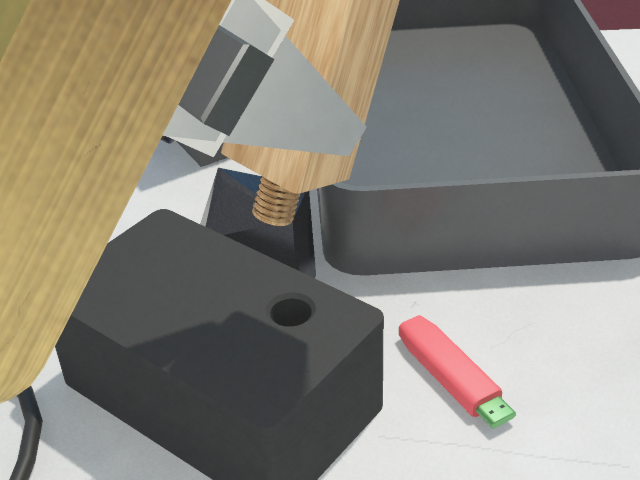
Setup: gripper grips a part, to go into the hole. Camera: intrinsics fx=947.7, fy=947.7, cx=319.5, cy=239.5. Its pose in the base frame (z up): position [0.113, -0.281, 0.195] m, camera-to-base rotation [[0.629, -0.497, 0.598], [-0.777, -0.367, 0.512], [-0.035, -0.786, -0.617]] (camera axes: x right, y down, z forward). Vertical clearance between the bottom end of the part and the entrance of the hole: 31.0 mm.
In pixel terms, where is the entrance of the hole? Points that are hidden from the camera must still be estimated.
(290, 309)
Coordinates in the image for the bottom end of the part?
(272, 216)
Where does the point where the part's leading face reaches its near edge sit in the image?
(273, 225)
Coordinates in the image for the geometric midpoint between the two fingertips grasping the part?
(311, 111)
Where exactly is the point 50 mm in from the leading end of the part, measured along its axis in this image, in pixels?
(330, 7)
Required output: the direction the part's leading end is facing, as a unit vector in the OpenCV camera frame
[-0.27, 0.87, 0.41]
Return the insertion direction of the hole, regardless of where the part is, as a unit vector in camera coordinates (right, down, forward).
[0.03, 0.79, 0.62]
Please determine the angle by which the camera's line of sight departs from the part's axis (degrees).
66°
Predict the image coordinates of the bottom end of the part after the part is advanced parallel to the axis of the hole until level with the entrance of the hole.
(280, 314)
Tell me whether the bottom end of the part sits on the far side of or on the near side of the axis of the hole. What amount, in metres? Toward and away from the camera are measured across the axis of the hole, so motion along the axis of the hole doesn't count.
Near side, 0.002 m
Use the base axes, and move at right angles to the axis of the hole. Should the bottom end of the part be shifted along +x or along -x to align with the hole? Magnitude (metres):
+x, 0.003 m
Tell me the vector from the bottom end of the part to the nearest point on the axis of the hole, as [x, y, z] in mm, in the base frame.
[3.3, -0.7, 0.0]
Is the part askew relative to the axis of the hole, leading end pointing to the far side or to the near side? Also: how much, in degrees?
Near side, 11°
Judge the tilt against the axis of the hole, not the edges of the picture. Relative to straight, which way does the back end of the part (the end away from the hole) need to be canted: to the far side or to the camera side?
Camera side
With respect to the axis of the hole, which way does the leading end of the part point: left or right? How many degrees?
Left, 18°
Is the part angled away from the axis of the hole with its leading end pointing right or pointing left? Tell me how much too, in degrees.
Left, 18°
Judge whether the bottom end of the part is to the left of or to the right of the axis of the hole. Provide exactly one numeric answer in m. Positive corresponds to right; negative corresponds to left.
-0.003
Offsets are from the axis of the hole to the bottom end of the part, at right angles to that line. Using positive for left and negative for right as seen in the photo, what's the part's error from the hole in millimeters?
+3 mm
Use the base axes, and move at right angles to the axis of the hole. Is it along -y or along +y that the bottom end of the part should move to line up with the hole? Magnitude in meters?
-y, 0.001 m
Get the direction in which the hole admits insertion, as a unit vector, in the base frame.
[0.00, 0.00, -1.00]
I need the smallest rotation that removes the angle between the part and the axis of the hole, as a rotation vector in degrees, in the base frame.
[-6, -21, 0]
